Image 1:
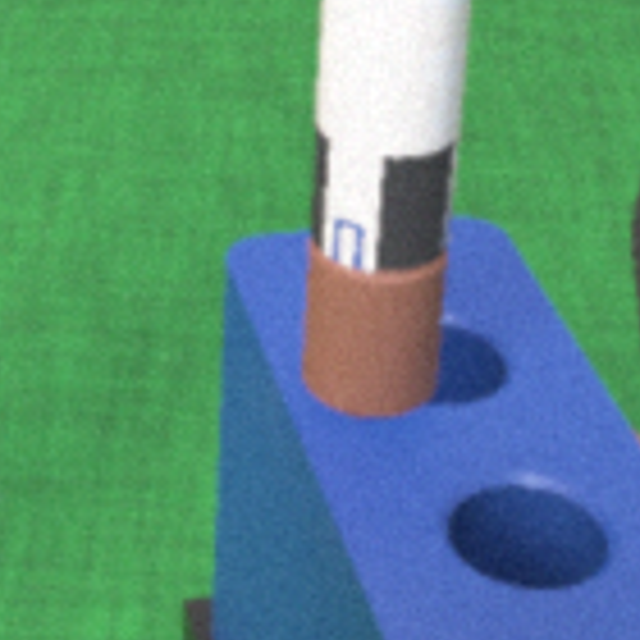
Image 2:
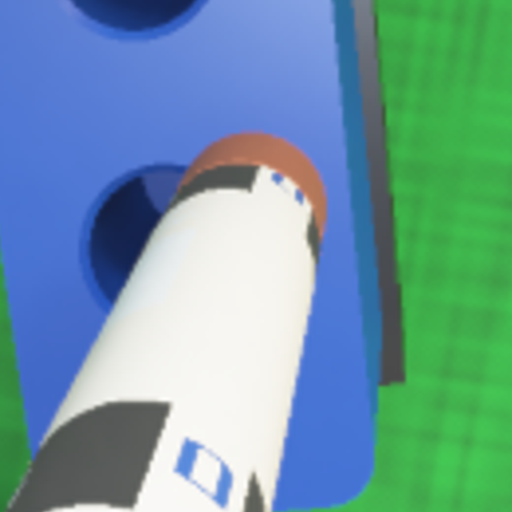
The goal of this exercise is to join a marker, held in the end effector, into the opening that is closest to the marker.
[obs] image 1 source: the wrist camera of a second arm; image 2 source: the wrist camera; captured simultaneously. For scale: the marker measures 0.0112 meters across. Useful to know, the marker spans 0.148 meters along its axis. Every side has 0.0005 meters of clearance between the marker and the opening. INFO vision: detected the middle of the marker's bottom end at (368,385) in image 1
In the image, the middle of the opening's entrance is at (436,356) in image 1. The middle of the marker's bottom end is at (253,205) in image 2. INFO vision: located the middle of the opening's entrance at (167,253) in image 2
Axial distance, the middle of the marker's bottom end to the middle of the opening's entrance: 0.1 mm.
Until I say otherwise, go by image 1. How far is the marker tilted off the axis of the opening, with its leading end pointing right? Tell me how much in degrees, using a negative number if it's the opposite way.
0
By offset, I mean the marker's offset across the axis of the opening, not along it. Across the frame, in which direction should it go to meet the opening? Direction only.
right
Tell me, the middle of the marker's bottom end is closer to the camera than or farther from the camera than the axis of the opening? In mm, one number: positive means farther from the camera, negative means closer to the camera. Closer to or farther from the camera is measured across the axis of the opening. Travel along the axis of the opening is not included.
-5
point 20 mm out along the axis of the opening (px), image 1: (454,153)
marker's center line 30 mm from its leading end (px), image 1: (391,67)
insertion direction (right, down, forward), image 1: [-0.02, 0.91, 0.42]
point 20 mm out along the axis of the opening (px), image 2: (139,312)
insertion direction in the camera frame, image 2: [0.02, -0.37, 0.93]
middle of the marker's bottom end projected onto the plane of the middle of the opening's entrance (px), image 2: (253,204)
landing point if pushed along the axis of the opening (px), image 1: (368,386)
